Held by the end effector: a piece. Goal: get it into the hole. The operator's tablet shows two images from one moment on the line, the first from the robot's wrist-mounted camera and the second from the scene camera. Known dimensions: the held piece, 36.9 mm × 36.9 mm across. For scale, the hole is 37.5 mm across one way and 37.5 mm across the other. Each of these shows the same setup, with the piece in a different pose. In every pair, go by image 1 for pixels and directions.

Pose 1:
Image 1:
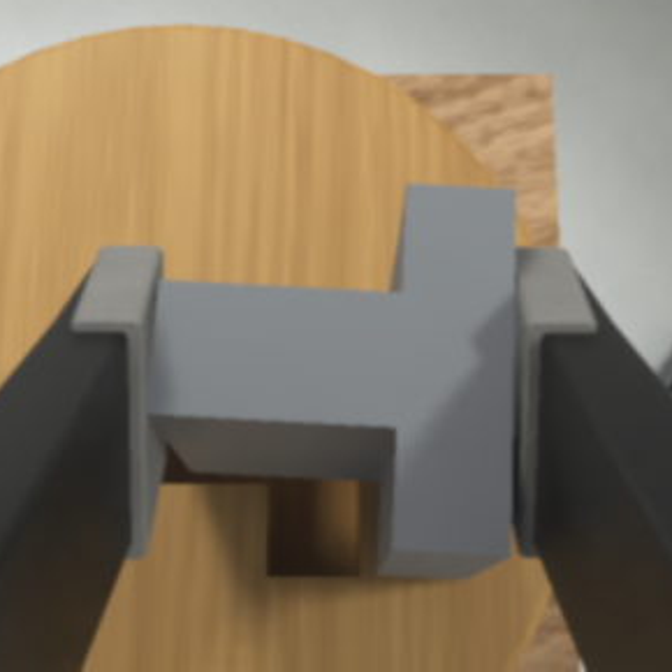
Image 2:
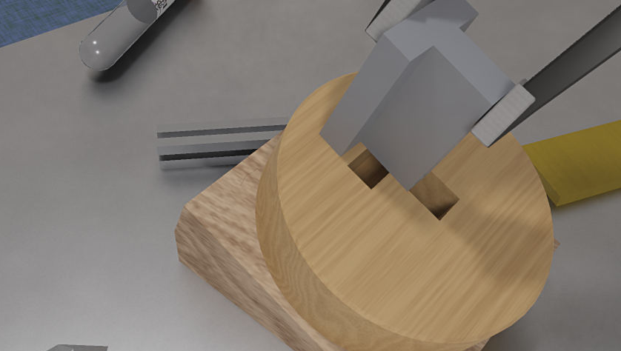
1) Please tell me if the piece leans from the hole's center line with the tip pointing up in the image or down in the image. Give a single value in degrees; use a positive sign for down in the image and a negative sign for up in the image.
0

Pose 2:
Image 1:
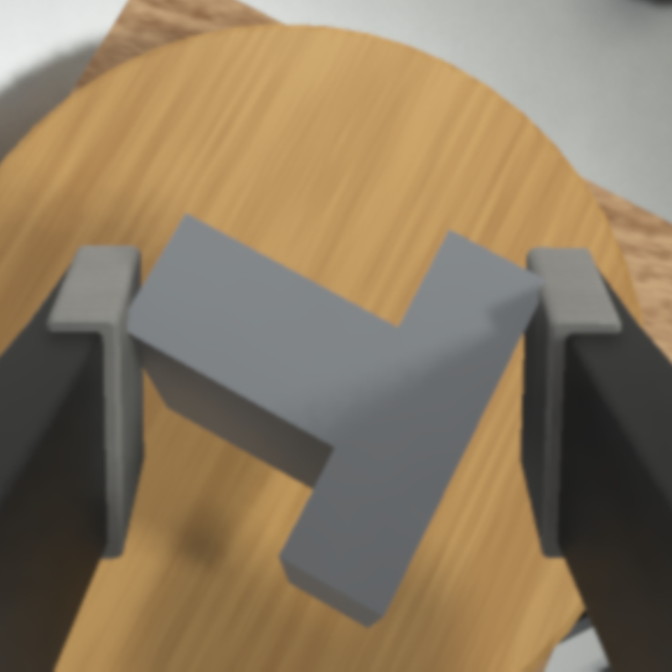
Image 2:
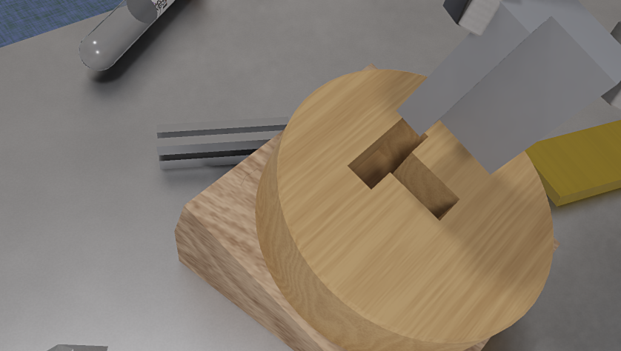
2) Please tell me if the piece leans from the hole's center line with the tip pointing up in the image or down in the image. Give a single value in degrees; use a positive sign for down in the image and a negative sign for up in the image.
2

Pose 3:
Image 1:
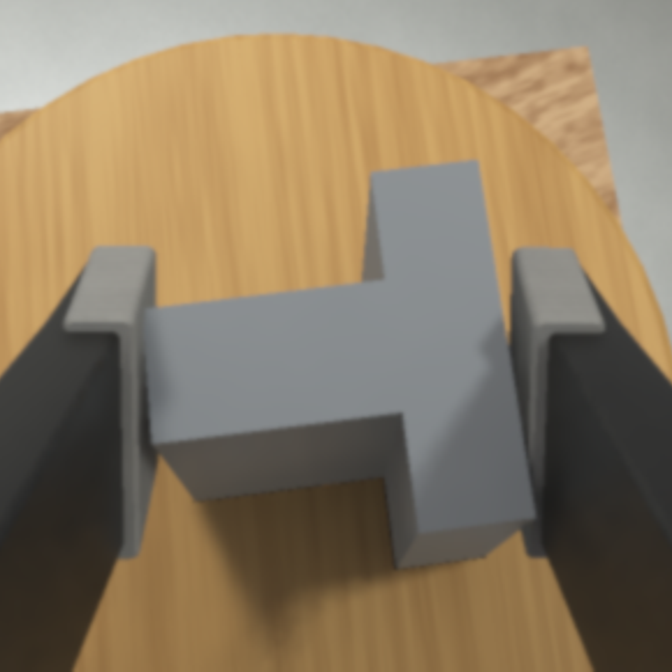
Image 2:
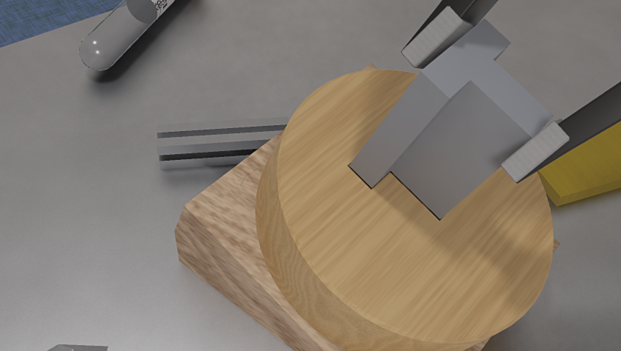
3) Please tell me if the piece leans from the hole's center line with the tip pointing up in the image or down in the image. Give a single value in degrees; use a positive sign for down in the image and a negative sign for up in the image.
0

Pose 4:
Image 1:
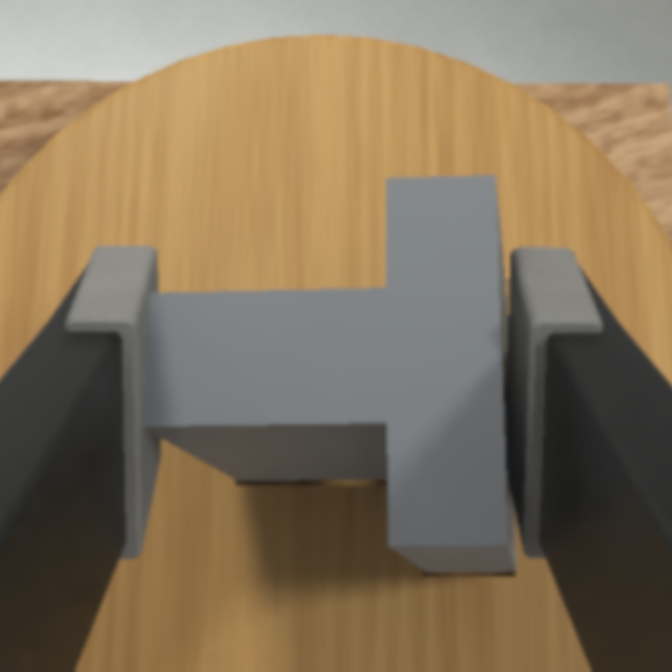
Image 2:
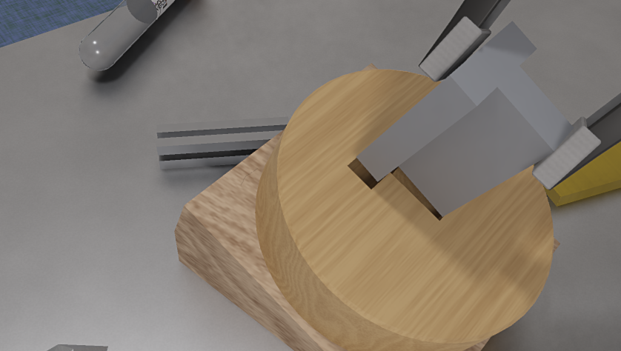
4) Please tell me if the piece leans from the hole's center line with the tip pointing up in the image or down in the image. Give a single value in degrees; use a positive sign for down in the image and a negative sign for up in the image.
0
